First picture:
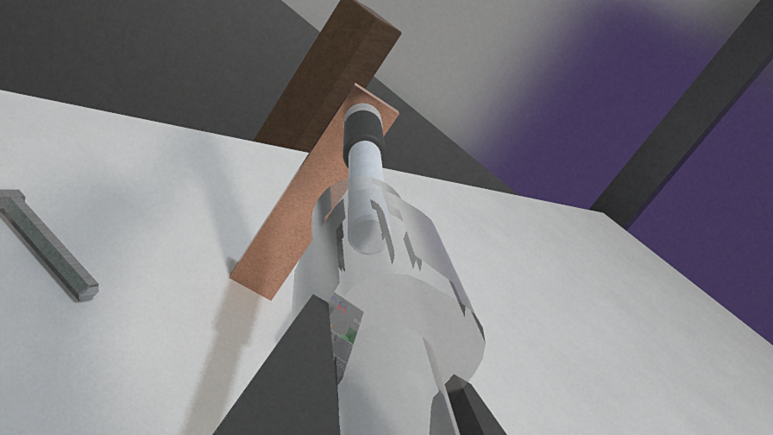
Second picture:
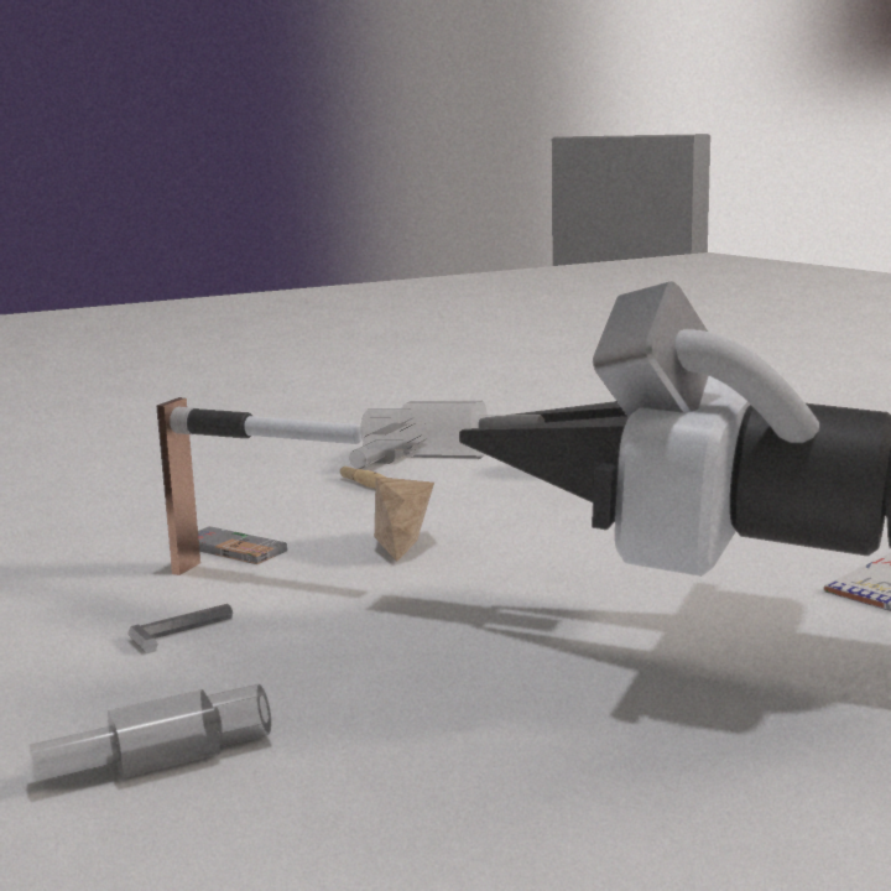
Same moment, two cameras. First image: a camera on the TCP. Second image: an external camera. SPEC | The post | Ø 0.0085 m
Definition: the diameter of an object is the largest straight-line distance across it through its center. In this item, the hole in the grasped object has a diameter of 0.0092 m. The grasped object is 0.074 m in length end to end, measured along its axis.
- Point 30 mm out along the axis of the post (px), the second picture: (424, 439)
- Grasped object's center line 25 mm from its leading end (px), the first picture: (369, 280)
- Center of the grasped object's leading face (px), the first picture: (359, 221)
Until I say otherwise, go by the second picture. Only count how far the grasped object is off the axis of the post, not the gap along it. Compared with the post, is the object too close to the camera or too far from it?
Too close
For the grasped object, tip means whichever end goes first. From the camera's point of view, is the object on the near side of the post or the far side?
The near side.
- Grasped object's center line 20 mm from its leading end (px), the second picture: (413, 429)
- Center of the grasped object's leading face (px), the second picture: (369, 429)
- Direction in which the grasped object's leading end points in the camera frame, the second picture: [-0.92, -0.01, 0.39]
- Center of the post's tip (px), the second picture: (359, 434)
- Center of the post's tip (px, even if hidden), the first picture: (369, 236)
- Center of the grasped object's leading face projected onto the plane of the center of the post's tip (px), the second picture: (353, 427)
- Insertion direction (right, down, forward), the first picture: [-0.04, -0.37, 0.93]
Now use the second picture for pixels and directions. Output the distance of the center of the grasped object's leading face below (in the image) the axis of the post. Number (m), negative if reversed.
-0.0026
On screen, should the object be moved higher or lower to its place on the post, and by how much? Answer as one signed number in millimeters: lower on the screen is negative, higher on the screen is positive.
-2.6 mm
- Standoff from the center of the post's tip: 0.0077 m
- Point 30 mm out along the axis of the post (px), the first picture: (374, 315)
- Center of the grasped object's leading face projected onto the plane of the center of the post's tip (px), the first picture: (359, 206)
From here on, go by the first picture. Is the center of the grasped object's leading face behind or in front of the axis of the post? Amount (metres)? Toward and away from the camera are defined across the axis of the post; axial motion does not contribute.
In front, 0.0063 m
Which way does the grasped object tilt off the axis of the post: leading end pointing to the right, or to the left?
Left
